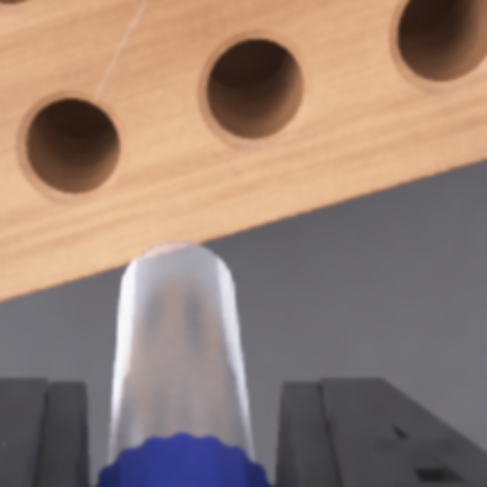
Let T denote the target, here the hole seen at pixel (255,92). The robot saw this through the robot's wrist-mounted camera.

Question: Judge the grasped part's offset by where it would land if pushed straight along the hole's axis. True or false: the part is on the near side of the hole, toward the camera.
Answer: False
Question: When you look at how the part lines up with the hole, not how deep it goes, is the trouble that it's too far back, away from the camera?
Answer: Yes
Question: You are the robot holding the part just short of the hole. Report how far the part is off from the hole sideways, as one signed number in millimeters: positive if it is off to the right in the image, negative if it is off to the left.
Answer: -10.1 mm
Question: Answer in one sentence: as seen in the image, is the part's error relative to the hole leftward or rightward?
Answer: Its error is leftward.
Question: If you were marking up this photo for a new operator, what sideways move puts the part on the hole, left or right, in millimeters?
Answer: Right, 10.1 mm
